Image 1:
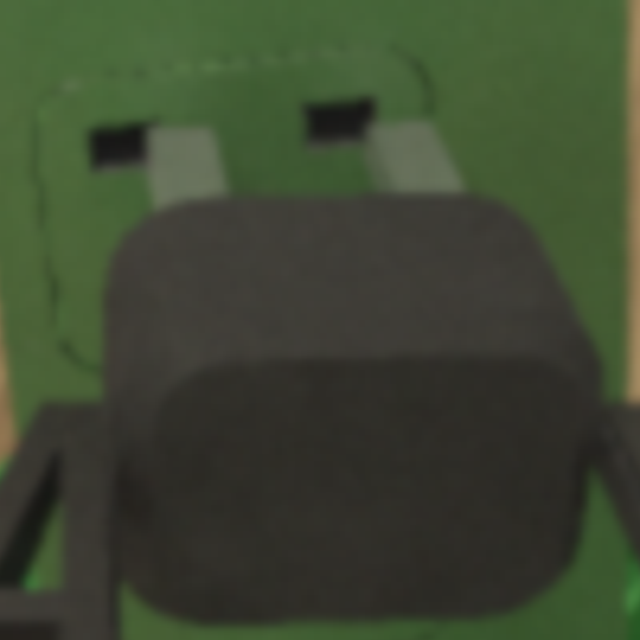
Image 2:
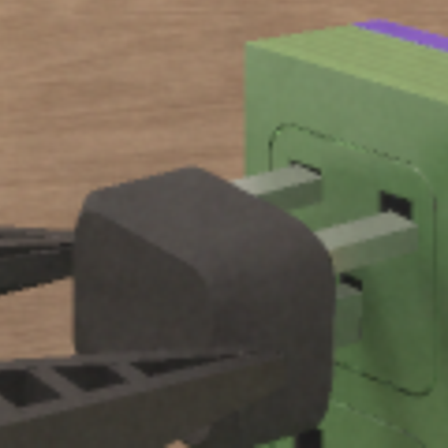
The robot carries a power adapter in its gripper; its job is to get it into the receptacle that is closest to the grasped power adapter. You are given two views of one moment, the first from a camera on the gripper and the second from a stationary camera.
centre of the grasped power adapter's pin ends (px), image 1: (283, 221)
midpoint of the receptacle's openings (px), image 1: (240, 216)
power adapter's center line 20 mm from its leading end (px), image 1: (318, 340)
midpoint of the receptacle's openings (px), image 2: (350, 257)
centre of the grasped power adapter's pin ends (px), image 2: (356, 265)
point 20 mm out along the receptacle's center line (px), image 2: (245, 279)
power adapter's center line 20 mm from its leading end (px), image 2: (252, 294)
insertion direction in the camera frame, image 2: [0.85, -0.06, 0.52]
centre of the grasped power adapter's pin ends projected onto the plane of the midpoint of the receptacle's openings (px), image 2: (367, 262)
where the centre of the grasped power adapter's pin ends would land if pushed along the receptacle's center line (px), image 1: (280, 210)
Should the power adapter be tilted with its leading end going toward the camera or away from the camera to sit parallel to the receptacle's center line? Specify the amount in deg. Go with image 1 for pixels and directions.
3° away
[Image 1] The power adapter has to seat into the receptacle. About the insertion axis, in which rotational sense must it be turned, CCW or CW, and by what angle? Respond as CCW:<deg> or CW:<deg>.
CCW:6
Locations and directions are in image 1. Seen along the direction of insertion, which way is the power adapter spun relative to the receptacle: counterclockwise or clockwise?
It's spun clockwise.
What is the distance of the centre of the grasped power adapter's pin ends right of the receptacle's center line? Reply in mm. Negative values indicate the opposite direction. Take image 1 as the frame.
4.2
